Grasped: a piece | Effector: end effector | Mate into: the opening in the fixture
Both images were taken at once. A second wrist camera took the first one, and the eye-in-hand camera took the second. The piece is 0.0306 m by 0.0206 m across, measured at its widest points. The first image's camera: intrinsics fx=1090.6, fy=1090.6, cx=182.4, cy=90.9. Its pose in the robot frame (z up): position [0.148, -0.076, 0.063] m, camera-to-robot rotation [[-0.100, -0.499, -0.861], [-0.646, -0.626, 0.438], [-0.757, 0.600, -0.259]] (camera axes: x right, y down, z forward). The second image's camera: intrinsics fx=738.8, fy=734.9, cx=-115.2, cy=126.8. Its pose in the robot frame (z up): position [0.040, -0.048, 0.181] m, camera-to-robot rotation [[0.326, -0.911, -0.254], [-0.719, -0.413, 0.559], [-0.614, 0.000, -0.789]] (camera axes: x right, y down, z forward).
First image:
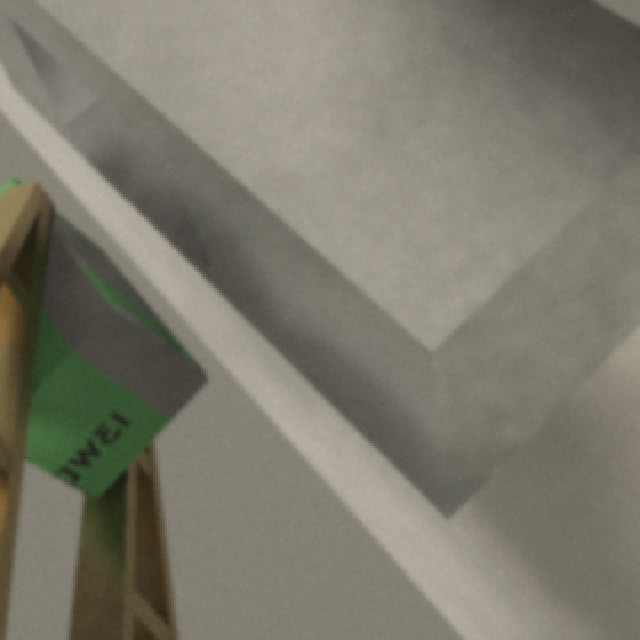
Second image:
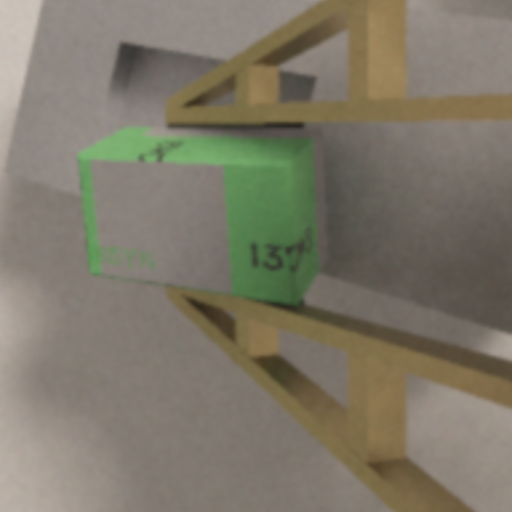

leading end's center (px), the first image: (108, 272)
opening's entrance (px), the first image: (110, 142)
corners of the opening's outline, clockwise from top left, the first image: (7, 14), (170, 165), (213, 272), (64, 125)
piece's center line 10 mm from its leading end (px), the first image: (53, 330)
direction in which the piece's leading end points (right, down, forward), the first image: [0.69, -0.72, 0.06]
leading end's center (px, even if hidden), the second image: (222, 186)
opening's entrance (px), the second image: (193, 123)
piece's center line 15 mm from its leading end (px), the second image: (190, 213)
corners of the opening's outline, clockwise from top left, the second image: (119, 41), (317, 76), (277, 216), (90, 162)
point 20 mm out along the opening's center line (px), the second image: (159, 122)
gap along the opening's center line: 10.4 mm
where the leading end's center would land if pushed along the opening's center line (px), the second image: (236, 182)
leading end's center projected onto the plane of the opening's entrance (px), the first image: (170, 221)

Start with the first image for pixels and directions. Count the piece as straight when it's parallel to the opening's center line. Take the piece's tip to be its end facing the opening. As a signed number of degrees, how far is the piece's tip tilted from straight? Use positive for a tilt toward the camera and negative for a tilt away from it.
+12°

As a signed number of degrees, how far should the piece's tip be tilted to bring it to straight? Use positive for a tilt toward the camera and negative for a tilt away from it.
-12°

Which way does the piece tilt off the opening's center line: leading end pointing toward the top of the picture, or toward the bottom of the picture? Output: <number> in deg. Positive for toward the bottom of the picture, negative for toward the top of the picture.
-7

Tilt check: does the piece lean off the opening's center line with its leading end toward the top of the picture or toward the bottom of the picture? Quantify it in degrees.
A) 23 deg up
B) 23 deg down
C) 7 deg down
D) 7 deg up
D

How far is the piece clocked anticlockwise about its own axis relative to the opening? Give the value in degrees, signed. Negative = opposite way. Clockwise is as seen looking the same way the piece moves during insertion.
14
